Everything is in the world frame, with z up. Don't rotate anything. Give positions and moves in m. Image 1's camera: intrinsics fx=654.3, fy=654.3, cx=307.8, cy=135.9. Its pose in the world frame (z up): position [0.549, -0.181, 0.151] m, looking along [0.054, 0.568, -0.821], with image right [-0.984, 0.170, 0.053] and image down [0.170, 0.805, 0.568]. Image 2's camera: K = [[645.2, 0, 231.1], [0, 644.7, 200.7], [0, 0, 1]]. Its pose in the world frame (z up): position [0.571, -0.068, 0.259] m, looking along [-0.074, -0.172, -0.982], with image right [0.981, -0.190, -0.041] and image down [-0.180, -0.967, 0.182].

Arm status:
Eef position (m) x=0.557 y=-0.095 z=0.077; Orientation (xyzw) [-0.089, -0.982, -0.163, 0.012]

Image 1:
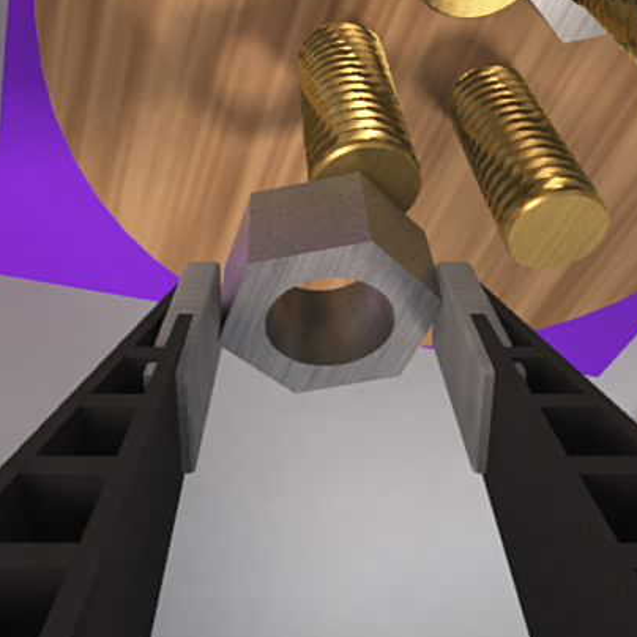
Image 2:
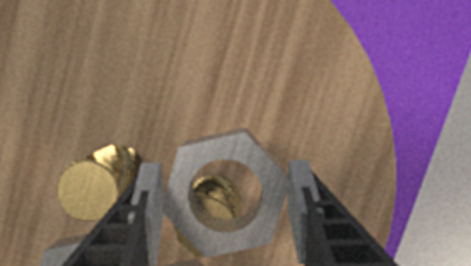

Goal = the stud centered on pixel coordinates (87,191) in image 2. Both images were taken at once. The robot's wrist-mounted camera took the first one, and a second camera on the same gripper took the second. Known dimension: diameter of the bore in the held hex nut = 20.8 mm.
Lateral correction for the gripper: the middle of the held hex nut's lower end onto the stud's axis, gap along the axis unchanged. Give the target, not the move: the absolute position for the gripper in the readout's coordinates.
x=0.514 y=-0.089 z=0.077
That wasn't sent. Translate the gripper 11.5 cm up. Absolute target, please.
x=0.557 y=-0.095 z=0.192
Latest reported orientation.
[-0.089, -0.982, -0.163, 0.012]
